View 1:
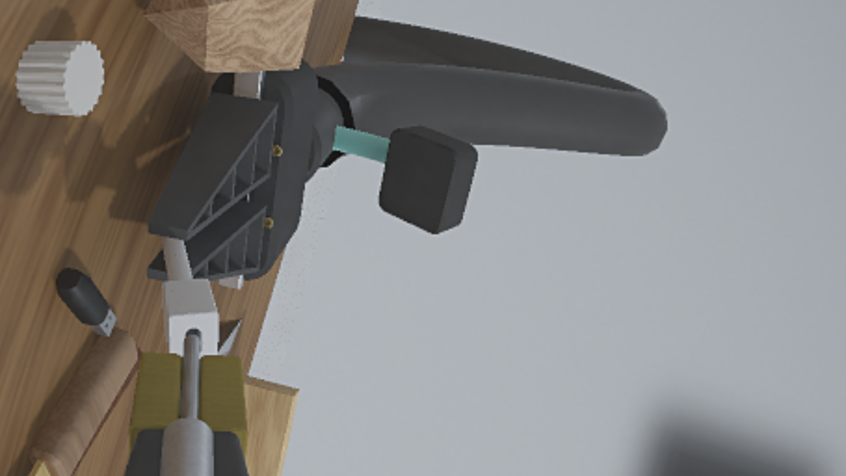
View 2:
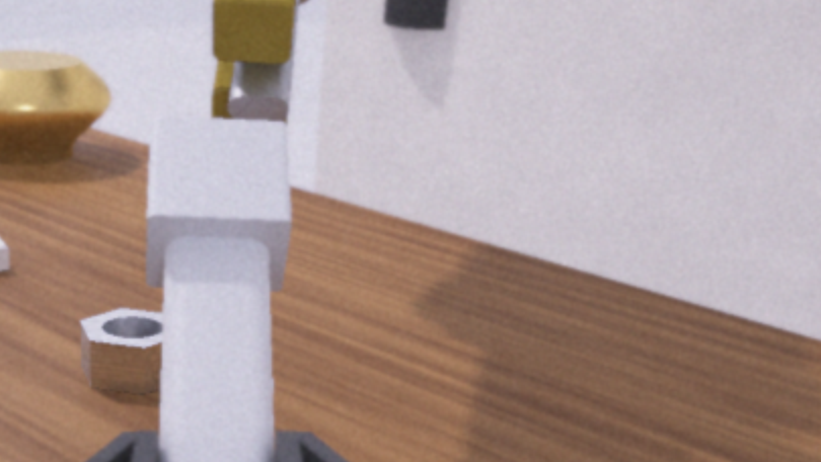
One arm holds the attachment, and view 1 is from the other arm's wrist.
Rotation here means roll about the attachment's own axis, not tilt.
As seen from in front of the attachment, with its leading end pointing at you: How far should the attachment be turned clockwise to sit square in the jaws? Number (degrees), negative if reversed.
3
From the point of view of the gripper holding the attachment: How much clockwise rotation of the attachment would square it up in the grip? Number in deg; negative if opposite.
-3
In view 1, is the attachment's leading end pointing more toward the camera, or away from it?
toward
